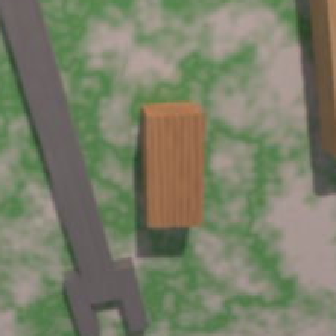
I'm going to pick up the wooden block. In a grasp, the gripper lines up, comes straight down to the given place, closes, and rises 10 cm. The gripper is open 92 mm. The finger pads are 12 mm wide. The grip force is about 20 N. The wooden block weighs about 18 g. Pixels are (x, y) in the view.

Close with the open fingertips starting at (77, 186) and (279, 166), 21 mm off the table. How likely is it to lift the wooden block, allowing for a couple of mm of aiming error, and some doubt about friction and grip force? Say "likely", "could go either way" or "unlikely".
could go either way
